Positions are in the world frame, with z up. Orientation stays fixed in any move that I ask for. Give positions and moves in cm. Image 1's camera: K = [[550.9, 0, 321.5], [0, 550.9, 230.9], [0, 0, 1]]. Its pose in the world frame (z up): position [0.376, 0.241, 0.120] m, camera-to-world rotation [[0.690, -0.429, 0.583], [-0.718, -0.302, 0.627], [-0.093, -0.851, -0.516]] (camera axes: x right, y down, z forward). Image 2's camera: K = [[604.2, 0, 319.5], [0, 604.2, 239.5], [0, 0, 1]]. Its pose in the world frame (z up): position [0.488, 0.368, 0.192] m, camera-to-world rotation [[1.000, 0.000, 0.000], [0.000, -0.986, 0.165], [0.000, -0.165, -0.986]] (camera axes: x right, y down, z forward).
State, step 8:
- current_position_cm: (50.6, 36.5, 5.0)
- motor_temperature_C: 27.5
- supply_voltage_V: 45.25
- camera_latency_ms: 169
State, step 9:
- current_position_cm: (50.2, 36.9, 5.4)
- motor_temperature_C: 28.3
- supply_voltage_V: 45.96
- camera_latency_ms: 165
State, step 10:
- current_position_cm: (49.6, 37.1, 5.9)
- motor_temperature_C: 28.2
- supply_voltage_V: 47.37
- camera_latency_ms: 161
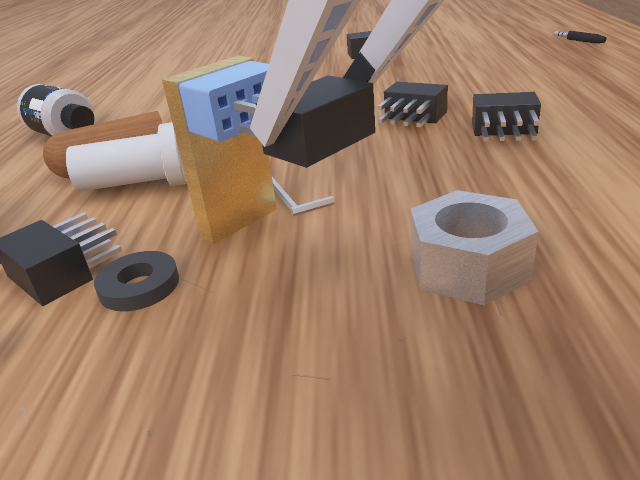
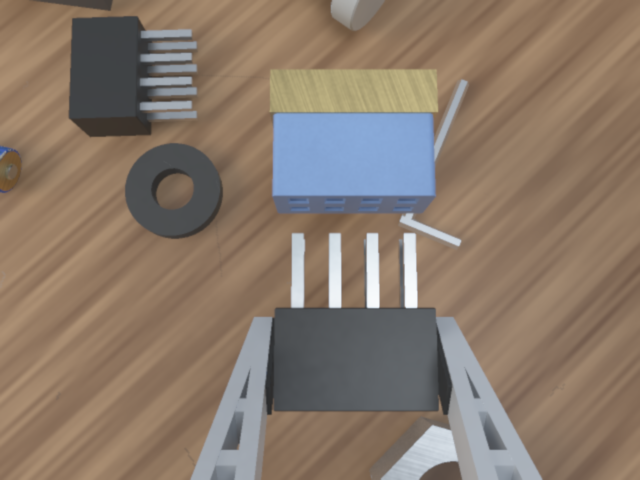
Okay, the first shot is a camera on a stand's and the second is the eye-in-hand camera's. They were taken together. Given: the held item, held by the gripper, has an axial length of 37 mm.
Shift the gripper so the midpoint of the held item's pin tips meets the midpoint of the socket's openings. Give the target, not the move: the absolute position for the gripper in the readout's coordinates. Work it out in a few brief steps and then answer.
Now at (49.6, 37.1, 5.9)
Move by (0.0, 0.7, 0.0)
x: 49.6 + 0.0 = 49.6
y: 37.1 + 0.7 = 37.8
z: 5.9 + 0.0 = 5.9
Answer: (49.6, 37.8, 5.9)
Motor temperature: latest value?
28.2 C
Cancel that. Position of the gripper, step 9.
(50.2, 36.9, 5.4)
